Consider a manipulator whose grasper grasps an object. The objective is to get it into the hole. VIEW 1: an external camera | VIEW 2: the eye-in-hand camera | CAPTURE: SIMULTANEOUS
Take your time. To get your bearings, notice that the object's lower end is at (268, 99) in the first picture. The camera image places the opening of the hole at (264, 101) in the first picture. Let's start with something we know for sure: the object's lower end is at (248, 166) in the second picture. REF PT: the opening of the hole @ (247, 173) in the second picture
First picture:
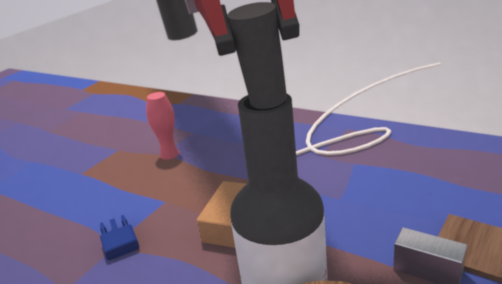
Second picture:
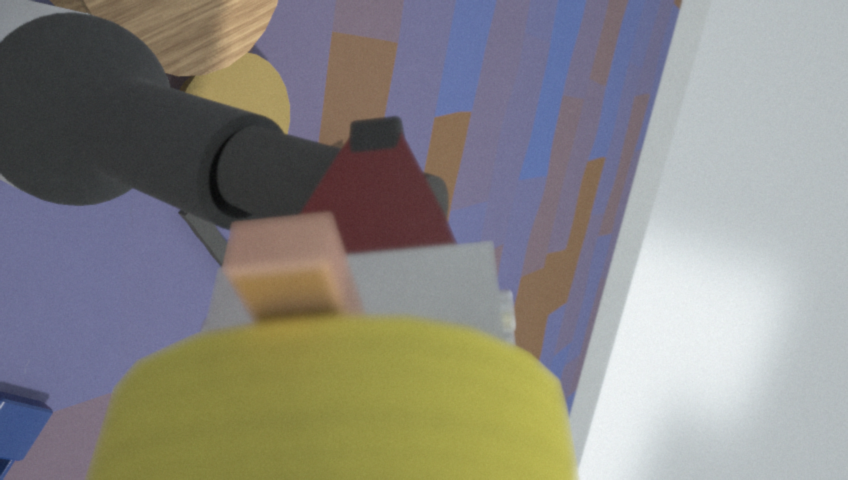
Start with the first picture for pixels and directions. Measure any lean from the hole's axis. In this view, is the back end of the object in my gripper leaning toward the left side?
Yes
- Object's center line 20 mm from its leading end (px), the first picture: (261, 62)
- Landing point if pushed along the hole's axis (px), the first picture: (268, 101)
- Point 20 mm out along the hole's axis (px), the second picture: (310, 197)
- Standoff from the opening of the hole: 0.10 cm
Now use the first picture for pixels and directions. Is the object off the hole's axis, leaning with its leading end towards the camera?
No
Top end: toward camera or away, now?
toward
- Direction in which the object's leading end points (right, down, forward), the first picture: [0.20, 0.83, 0.53]
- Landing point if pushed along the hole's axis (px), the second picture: (245, 165)
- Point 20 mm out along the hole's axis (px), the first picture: (260, 63)
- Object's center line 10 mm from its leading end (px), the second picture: (282, 178)
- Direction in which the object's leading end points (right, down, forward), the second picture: [-0.85, -0.31, 0.42]
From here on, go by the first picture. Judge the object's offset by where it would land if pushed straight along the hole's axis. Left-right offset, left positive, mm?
-2.1 mm
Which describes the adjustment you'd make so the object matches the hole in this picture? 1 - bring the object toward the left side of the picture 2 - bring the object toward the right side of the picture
1
